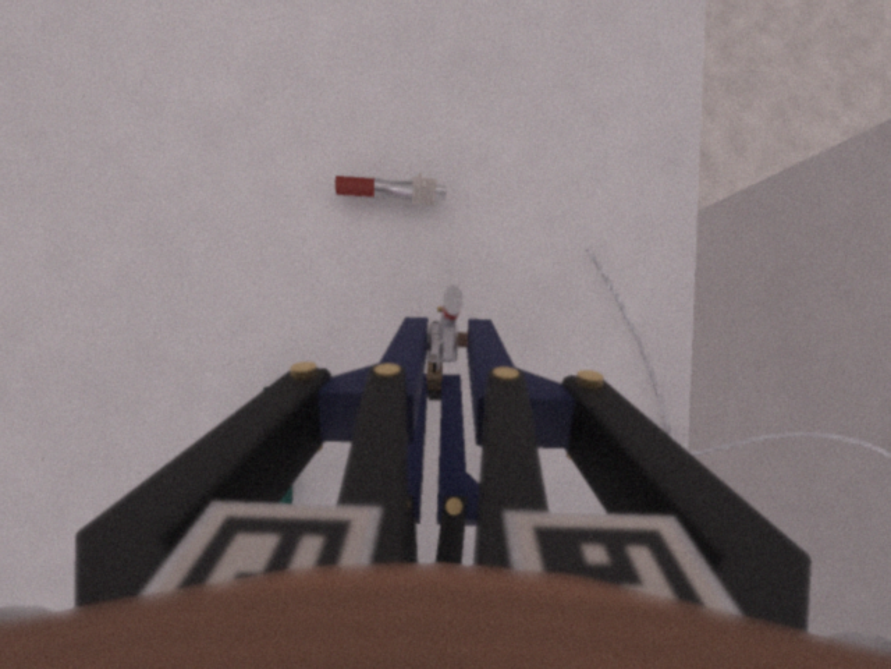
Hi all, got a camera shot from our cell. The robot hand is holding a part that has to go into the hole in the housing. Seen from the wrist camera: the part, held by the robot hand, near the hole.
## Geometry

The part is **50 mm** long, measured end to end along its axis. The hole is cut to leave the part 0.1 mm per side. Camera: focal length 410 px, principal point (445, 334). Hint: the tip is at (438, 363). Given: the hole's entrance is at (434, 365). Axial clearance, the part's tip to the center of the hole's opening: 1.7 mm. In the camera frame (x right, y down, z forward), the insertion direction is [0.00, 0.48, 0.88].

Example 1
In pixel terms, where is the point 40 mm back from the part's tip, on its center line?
(449, 317)

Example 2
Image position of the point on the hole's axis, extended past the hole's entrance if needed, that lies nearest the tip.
(434, 363)

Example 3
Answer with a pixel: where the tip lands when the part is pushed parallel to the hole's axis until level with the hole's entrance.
(438, 366)

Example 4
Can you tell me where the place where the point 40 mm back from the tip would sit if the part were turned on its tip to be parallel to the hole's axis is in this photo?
(435, 298)

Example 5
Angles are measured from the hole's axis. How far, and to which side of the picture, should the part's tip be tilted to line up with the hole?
4° to the right

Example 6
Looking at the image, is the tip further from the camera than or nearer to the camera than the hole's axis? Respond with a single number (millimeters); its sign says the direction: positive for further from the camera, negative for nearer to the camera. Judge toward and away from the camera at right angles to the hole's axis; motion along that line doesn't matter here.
0

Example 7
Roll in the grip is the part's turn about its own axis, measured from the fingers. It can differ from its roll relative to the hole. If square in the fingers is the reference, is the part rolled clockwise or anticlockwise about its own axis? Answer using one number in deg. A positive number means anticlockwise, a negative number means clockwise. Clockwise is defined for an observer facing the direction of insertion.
0

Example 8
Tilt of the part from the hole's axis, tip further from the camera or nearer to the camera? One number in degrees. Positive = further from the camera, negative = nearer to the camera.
8
